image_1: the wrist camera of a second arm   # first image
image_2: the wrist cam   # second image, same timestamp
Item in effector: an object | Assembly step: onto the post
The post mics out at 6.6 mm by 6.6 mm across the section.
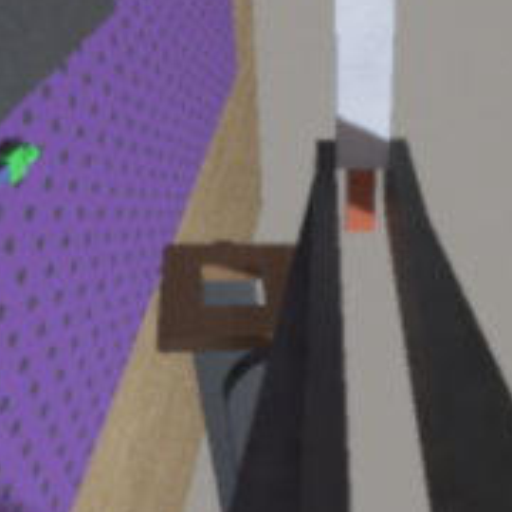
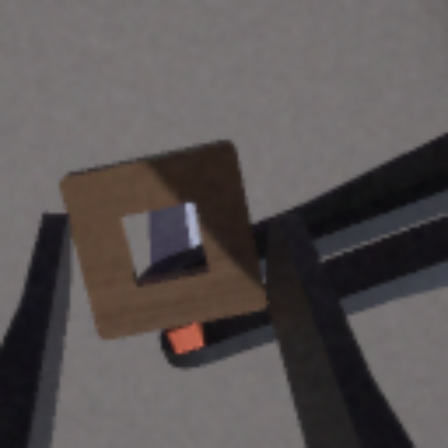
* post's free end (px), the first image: (359, 225)
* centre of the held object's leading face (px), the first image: (234, 284)
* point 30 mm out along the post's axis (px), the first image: (358, 324)
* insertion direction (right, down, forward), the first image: [0.00, -0.89, -0.45]
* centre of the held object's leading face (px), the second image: (165, 238)
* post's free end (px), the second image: (185, 339)
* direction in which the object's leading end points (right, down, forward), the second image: [0.03, -0.27, 0.96]
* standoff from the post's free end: 11.8 mm
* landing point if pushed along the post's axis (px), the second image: (163, 215)
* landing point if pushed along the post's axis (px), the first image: (230, 242)
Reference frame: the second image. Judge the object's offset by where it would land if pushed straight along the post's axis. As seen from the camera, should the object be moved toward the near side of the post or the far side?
far
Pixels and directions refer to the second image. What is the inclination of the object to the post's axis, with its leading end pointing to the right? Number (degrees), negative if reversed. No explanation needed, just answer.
+2
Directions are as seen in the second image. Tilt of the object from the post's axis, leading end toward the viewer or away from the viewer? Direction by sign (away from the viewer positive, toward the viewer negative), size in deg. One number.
+7
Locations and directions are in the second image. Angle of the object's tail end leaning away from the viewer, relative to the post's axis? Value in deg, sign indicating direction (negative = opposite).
-7
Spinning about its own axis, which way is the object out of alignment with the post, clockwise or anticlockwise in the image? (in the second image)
It's out clockwise.
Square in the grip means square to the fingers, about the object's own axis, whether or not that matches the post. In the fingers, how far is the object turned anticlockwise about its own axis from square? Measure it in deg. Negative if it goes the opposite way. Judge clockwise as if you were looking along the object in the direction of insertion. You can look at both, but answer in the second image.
+14
